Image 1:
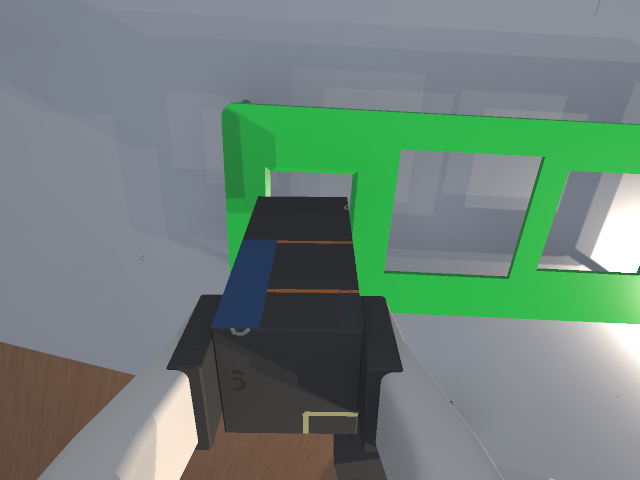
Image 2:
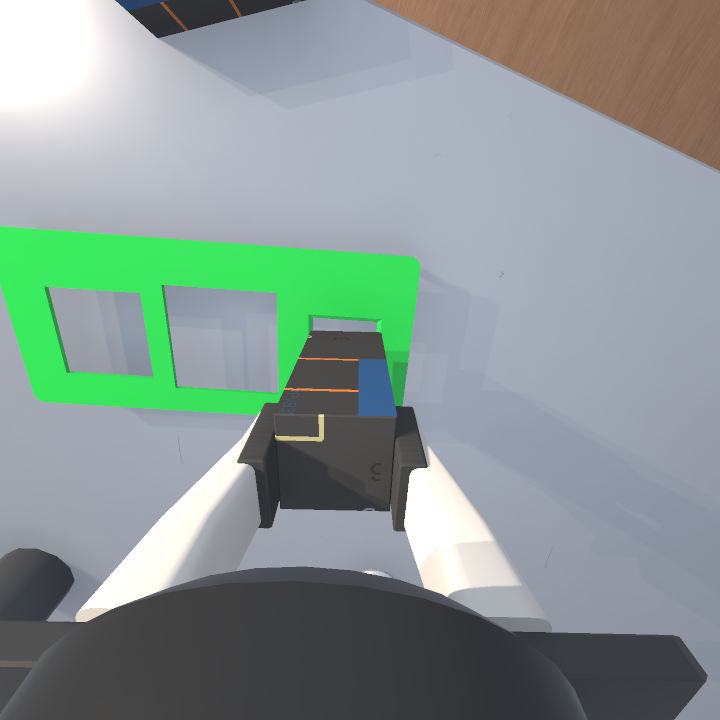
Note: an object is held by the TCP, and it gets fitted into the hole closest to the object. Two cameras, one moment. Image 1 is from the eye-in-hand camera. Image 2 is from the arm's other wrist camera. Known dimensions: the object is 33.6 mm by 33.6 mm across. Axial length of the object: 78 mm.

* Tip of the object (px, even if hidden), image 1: [303, 235]
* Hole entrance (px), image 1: [309, 211]
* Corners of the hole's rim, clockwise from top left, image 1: [269, 171], [353, 175], [346, 248], [270, 244]
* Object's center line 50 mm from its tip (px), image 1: [295, 312]
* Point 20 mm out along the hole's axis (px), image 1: [308, 232]
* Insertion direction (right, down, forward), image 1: [0.01, -0.46, 0.89]
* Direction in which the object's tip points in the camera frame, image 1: [0.01, -0.46, 0.89]
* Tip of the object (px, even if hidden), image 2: [345, 363]
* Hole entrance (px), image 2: [343, 350]
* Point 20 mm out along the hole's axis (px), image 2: [341, 364]
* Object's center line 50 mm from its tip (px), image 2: [340, 415]
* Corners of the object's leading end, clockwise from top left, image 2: [312, 331], [380, 332], [377, 393], [313, 392]
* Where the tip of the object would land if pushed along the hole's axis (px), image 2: [347, 349]
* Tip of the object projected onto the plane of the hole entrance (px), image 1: [305, 214]
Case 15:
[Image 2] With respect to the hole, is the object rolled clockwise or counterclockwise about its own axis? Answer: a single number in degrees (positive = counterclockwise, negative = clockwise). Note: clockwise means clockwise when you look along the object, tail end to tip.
2
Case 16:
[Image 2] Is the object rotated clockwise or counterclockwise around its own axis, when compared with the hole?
Counterclockwise
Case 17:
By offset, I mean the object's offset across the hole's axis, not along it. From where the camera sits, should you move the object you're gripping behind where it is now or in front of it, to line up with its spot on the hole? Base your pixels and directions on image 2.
Behind
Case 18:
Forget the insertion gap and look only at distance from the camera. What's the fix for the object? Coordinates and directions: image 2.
Move it away from the camera.
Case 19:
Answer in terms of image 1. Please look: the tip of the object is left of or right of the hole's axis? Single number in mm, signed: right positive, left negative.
-2
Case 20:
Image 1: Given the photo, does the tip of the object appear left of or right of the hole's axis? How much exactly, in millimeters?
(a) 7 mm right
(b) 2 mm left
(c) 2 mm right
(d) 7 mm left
b
